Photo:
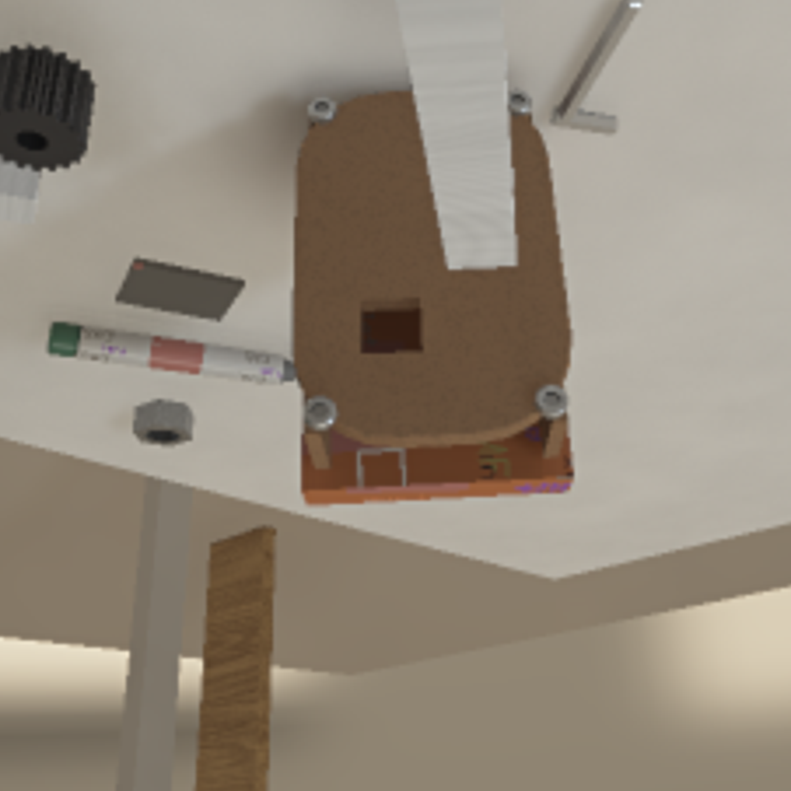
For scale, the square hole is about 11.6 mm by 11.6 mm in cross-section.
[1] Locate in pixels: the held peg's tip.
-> [481, 237]

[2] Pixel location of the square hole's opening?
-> [391, 325]

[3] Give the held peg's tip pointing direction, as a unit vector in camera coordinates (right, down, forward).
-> [0.09, 0.43, 0.90]

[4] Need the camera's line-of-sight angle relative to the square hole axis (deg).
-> 28.0°

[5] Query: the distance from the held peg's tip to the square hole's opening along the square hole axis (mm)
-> 28.8 mm

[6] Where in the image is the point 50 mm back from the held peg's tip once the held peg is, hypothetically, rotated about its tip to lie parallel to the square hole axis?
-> [496, 9]

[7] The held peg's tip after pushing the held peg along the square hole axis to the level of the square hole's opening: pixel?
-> [476, 320]

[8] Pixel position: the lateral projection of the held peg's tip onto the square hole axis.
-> [383, 243]

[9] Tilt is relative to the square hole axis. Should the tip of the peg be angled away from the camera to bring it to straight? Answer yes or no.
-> no

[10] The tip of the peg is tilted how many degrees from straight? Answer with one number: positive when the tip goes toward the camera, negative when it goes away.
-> -2.5°

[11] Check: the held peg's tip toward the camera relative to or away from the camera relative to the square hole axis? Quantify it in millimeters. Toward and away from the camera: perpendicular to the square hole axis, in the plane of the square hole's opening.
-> away, 0.8 mm

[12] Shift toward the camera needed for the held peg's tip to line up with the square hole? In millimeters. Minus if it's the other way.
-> 0.8

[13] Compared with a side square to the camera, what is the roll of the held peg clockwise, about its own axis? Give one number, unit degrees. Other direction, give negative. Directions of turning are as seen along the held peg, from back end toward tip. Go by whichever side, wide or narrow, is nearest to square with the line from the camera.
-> 4.8

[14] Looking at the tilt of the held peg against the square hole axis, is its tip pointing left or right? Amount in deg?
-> right, 5.7°

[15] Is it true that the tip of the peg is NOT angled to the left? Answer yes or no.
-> yes

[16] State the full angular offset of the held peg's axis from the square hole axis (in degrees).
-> 6.3°
